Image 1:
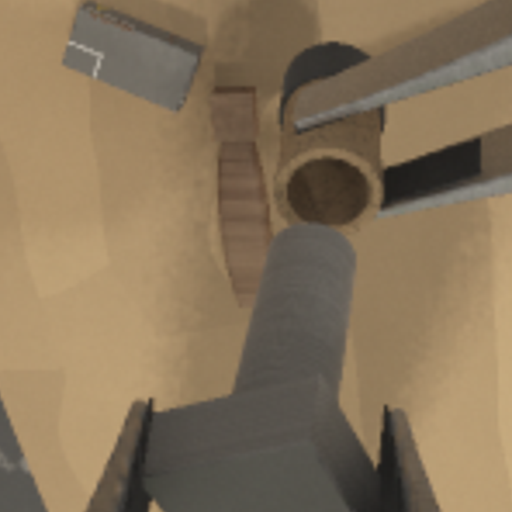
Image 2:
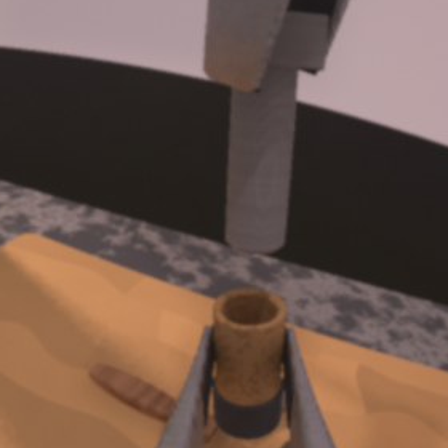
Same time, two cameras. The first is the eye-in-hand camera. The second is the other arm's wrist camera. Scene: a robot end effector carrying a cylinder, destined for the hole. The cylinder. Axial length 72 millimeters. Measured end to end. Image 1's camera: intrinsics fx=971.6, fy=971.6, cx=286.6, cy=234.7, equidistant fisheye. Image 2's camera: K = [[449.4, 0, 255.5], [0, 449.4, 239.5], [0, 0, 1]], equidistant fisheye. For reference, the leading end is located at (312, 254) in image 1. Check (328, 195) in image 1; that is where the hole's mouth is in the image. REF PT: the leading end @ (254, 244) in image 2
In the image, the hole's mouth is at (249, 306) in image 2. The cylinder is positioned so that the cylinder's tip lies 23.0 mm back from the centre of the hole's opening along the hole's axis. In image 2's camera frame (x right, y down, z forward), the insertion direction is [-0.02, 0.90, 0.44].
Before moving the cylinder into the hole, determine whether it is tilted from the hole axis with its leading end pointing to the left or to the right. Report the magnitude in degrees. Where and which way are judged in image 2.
left, 2°
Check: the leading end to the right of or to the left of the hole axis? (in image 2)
right
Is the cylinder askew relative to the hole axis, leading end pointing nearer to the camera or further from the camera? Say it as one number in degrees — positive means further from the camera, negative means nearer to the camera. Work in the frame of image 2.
-4
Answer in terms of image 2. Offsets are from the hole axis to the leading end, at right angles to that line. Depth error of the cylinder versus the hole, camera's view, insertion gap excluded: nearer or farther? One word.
farther
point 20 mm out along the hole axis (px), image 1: (325, 247)
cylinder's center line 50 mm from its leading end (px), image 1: (280, 424)
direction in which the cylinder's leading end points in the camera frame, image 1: [0.13, -0.58, 0.80]
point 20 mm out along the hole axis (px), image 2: (250, 255)
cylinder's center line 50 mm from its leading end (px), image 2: (264, 88)
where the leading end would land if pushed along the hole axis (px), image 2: (253, 303)
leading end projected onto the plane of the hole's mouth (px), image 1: (316, 195)
